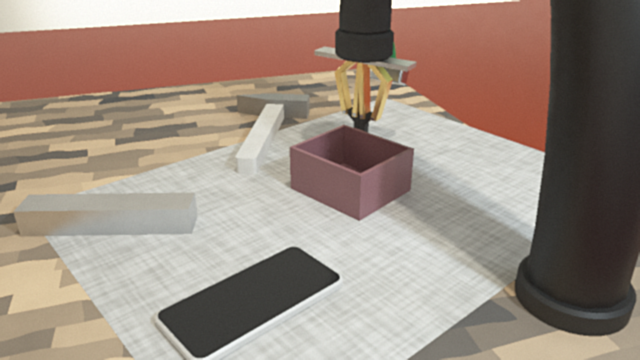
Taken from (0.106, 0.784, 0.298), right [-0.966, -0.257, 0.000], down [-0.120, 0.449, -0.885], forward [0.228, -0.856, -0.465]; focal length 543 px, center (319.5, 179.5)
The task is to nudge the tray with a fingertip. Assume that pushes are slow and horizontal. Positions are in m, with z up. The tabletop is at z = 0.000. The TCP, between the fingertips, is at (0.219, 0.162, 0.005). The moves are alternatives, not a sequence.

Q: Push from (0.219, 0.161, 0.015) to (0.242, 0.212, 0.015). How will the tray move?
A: It slides, and turns counterclockwise by about 20° (seen from above).

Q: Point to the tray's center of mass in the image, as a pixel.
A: (350, 173)

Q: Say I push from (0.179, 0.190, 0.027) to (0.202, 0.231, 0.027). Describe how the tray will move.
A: It slides along with almost no turn.

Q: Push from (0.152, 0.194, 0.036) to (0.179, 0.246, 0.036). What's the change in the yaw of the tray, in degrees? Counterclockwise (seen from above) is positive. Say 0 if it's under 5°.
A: -16

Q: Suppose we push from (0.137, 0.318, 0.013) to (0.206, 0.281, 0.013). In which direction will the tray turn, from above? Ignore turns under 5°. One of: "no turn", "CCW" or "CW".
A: CW

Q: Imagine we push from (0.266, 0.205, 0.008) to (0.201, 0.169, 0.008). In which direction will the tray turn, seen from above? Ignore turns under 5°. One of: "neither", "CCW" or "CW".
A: CW

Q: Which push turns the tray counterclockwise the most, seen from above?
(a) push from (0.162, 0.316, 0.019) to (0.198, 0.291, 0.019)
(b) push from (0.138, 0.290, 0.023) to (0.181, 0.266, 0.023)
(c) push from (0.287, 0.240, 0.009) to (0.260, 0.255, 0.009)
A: (c)
